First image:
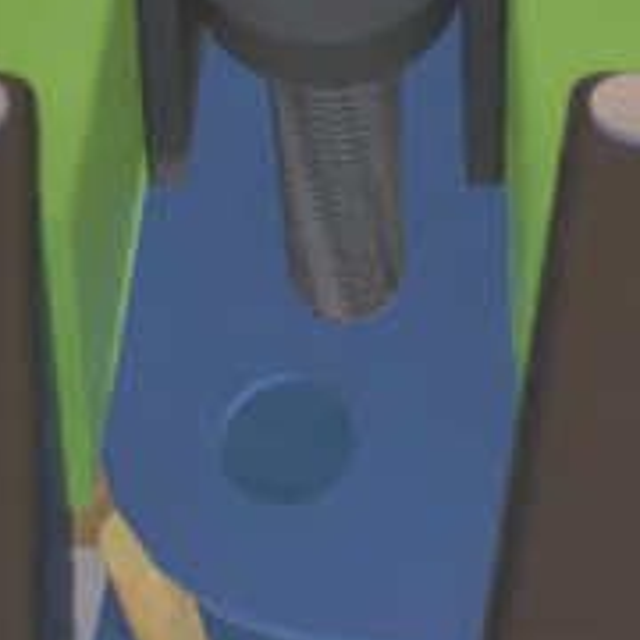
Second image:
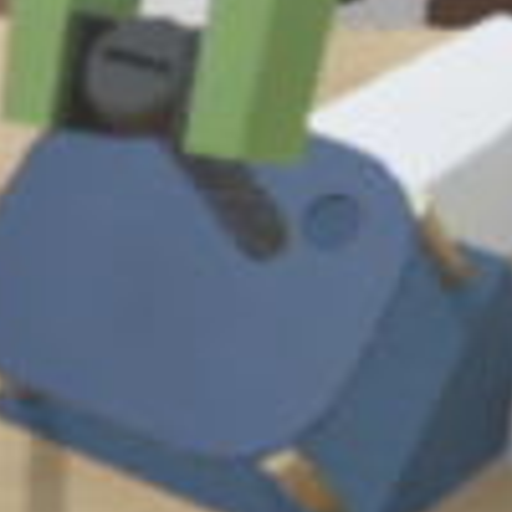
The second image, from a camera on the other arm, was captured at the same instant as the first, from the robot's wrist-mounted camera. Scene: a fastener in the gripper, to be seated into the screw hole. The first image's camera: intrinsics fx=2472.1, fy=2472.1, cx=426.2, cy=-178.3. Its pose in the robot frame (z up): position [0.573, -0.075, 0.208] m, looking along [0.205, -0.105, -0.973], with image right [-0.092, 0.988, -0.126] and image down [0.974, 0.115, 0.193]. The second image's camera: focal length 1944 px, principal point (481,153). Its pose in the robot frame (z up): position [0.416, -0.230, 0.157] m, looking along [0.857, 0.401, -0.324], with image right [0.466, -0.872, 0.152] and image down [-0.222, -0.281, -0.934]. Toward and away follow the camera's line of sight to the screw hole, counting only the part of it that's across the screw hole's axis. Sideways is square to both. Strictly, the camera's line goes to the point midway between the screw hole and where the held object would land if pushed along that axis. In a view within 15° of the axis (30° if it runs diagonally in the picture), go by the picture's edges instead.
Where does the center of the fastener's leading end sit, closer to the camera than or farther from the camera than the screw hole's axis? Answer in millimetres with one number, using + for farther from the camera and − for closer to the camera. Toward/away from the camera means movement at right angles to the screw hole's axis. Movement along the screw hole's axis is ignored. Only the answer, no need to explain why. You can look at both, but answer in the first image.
7.5

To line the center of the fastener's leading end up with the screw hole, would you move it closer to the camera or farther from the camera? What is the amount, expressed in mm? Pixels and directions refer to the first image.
closer, 7.5 mm

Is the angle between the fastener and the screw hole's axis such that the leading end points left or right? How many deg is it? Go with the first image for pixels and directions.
left, 1°

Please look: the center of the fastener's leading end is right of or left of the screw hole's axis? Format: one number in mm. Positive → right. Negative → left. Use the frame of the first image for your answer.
5.8

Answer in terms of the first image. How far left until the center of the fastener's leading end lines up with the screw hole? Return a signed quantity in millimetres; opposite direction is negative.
5.8

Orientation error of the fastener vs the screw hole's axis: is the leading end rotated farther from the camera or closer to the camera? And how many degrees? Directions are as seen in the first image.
farther, 1°
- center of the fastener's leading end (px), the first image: (347,270)
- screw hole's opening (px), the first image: (286,438)
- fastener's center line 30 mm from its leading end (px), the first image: (333,61)
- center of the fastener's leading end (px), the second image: (265,238)
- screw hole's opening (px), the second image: (331,222)
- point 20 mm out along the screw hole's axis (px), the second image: (289,157)
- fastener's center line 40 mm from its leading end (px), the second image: (158,91)
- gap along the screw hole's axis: 9.3 mm
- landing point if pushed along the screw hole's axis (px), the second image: (286,266)
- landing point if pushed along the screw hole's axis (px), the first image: (353,325)

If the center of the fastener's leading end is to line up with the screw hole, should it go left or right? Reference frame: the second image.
right
